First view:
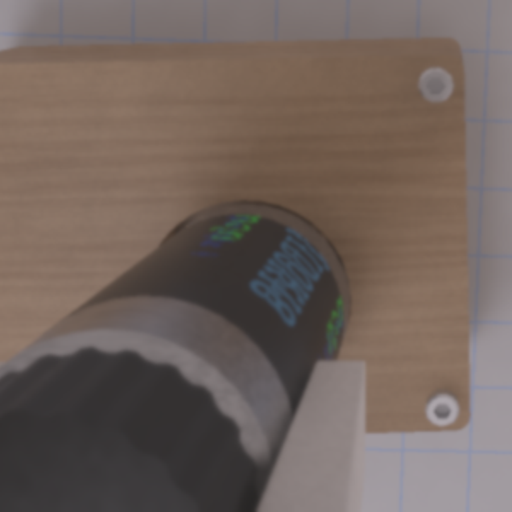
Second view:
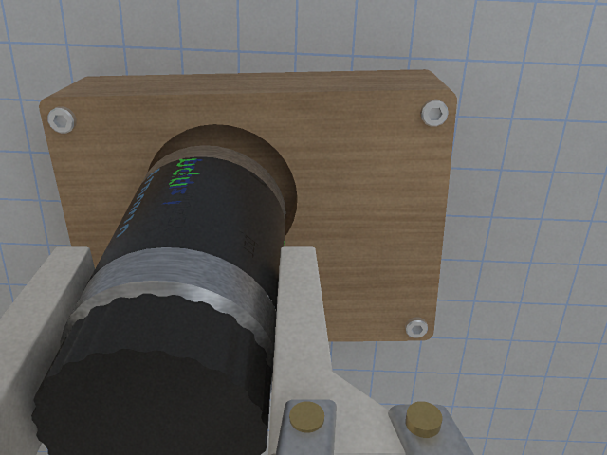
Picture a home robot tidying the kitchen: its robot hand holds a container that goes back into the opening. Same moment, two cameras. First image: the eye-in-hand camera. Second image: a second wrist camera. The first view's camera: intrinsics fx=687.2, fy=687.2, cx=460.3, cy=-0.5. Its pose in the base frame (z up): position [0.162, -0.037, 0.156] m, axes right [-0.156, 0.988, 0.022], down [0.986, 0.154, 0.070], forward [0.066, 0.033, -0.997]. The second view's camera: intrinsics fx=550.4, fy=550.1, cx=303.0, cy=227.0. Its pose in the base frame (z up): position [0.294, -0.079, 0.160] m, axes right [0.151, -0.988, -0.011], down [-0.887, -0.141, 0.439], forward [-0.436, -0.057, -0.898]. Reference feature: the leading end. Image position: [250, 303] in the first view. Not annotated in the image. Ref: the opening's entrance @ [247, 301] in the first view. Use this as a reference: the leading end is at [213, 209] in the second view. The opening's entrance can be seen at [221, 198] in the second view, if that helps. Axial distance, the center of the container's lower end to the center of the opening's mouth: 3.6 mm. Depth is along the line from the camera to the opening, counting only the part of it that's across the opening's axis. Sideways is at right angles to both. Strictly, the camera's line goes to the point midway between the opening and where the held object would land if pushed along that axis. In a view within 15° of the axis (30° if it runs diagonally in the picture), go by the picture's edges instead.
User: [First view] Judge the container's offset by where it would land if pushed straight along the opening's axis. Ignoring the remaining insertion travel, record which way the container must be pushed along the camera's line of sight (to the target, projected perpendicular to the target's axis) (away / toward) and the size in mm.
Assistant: Away, 2.1 mm
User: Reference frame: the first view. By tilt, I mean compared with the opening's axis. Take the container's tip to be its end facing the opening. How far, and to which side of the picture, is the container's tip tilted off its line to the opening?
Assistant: 4° to the right
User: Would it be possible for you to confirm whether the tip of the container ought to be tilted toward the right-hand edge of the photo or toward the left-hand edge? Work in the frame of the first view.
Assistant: It ought to be tilted toward the left-hand edge.
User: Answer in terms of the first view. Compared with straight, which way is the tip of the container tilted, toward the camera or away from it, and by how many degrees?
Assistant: Away from the camera, 5°
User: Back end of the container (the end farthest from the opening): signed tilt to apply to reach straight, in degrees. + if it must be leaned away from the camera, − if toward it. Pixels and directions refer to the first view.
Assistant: 5°
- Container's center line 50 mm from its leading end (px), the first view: [122, 478]
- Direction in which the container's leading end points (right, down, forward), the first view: [-0.01, 0.04, 1.00]
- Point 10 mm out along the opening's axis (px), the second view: [215, 214]
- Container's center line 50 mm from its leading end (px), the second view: [175, 347]
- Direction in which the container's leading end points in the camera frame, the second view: [0.00, -0.53, 0.85]
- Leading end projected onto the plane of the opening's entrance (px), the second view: [215, 204]
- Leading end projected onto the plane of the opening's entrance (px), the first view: [255, 293]
